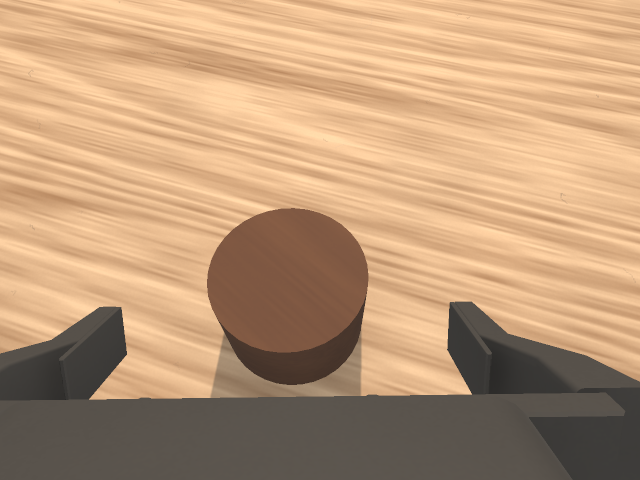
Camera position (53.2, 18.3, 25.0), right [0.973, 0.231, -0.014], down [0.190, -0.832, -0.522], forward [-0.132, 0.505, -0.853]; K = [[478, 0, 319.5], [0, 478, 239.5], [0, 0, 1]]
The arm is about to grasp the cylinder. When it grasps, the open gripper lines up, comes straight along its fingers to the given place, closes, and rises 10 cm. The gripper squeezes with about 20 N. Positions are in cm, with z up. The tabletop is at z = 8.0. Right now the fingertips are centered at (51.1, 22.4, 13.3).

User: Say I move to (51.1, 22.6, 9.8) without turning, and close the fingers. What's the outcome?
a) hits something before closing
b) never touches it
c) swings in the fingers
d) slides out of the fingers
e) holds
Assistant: d

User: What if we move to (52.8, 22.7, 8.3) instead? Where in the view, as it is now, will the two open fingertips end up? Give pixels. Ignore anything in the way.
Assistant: (225, 385) and (468, 382)

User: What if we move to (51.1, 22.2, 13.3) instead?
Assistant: (120, 340) and (447, 335)

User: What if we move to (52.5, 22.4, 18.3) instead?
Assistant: (89, 239) and (596, 231)

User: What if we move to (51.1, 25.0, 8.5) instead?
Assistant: (200, 312) and (427, 309)

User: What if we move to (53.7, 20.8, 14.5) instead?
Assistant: (181, 407) and (575, 402)

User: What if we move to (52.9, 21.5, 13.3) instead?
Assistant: (177, 381) and (520, 377)

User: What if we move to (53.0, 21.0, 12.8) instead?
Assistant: (177, 407) and (515, 403)

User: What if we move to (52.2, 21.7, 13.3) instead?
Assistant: (152, 367) and (489, 362)
